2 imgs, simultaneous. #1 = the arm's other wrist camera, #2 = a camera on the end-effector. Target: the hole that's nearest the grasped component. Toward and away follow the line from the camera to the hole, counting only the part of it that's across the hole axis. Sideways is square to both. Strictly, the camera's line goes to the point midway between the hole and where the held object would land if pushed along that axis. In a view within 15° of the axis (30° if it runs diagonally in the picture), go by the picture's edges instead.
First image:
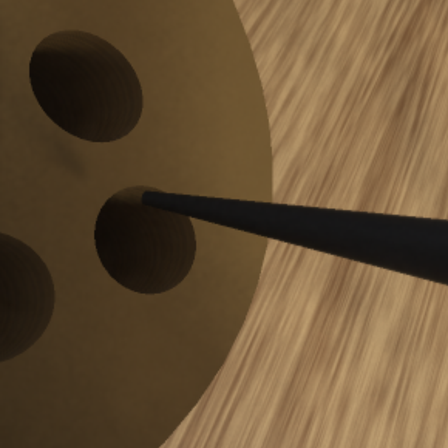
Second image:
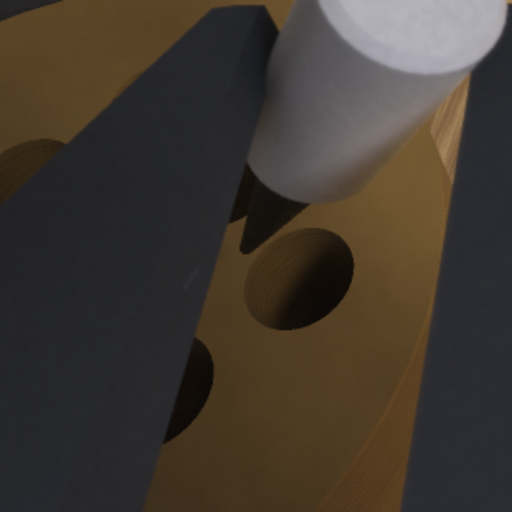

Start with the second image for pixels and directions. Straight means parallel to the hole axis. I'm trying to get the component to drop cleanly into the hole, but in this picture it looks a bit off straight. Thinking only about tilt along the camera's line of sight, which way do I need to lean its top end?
Away from the camera
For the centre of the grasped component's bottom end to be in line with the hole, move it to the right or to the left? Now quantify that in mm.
2.5 mm right
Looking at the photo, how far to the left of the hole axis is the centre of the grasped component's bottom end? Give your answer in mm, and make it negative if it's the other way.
2.5
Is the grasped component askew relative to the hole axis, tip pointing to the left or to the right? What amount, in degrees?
15° left
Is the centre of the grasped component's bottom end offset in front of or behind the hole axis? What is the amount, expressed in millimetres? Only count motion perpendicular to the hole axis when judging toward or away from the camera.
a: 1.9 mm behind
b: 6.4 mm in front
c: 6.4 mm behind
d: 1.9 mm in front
c
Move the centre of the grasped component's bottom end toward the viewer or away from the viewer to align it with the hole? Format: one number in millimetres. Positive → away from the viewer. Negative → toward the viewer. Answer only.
-6.4
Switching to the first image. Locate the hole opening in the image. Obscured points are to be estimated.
(148, 239)
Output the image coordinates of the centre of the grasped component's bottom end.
(145, 197)
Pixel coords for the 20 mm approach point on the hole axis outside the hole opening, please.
(251, 216)
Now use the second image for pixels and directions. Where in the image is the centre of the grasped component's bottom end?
(246, 247)
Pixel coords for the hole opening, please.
(299, 277)
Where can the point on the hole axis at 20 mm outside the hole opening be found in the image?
(250, 222)
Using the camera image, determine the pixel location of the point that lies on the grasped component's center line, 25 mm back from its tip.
(278, 198)
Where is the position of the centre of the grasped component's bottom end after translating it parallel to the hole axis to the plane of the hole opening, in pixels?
(261, 263)
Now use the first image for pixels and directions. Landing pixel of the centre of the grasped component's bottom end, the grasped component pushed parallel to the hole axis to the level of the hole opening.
(115, 205)
